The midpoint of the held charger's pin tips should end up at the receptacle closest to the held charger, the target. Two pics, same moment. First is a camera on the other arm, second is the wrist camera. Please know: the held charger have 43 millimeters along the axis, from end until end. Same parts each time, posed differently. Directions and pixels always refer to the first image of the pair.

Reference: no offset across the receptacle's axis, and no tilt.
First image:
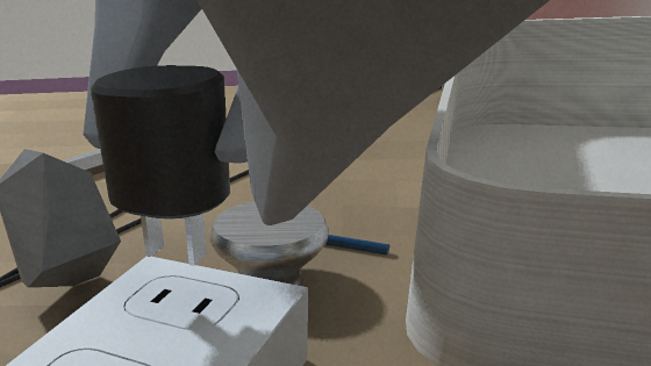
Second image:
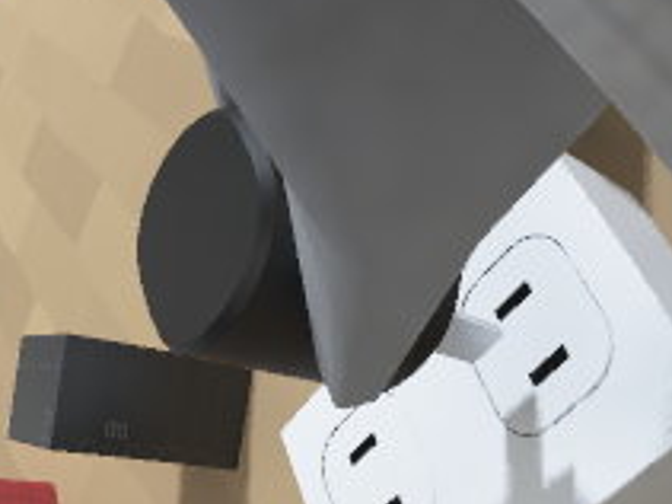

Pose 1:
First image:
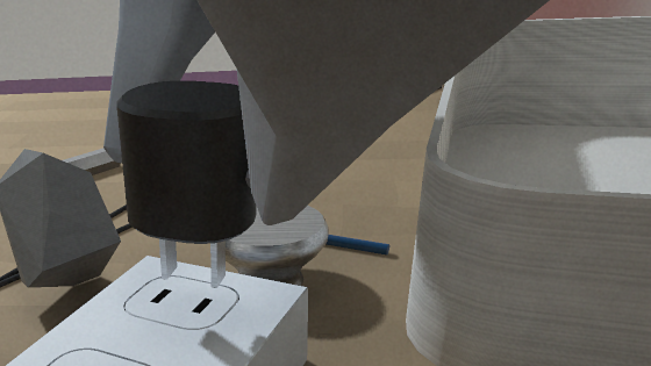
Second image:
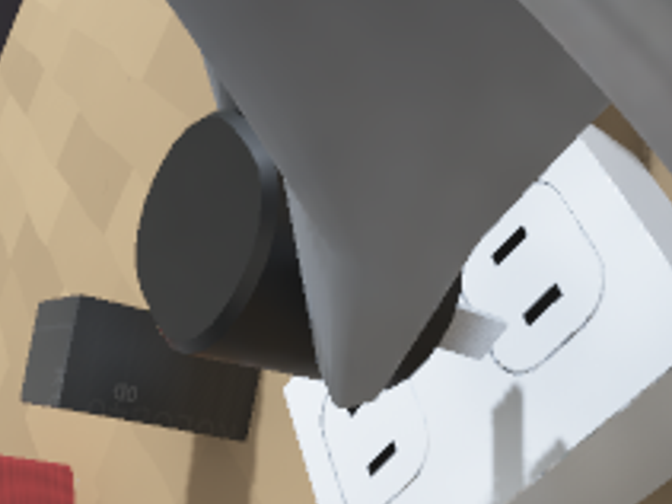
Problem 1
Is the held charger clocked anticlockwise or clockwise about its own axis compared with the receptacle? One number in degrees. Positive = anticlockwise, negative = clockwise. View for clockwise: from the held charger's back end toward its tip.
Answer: 9
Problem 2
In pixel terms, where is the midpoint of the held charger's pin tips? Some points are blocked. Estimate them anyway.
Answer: (193, 278)
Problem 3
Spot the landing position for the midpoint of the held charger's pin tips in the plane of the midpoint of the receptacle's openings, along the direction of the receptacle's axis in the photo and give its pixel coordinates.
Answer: (197, 316)

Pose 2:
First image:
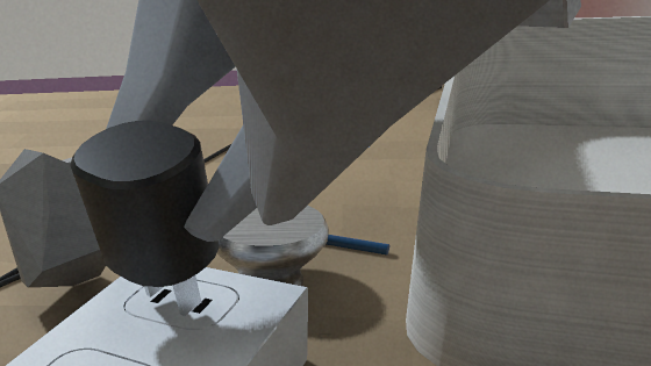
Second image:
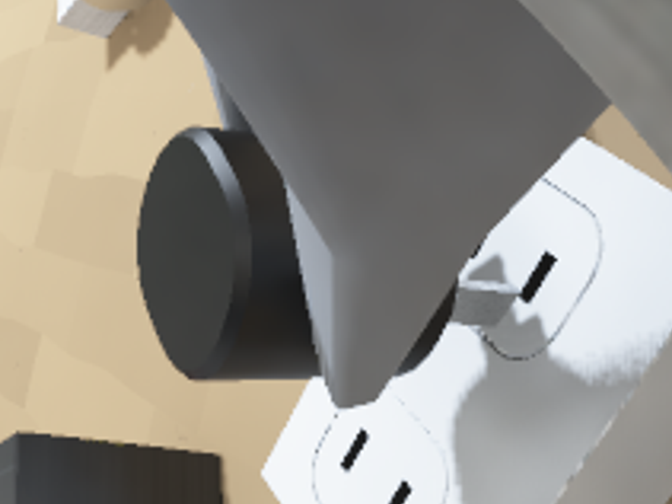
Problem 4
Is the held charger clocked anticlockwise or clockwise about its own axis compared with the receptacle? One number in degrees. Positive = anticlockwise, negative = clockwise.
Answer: -16
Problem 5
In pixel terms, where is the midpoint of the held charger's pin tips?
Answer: (174, 299)
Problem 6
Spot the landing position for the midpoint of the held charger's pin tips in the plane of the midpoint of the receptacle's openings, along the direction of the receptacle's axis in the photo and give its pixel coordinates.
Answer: (174, 307)

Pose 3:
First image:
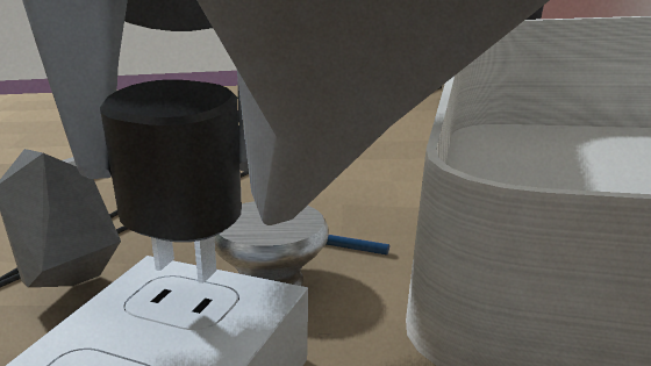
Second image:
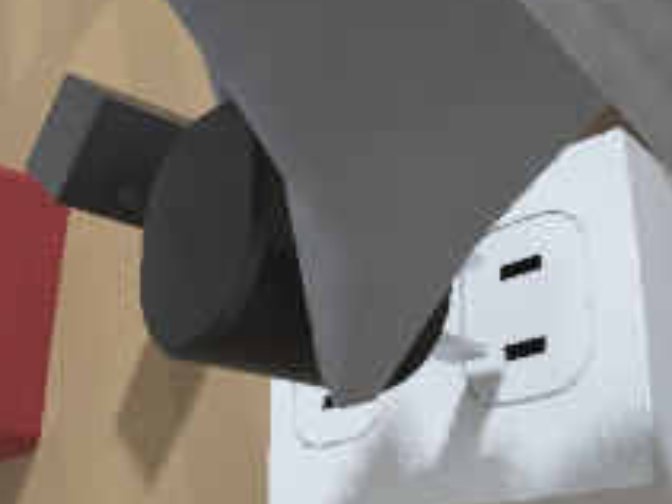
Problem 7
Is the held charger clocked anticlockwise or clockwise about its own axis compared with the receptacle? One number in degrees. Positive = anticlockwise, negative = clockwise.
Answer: -3
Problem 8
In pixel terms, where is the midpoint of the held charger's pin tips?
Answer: (185, 271)
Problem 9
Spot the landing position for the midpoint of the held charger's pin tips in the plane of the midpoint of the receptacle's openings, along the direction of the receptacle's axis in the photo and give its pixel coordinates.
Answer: (189, 306)
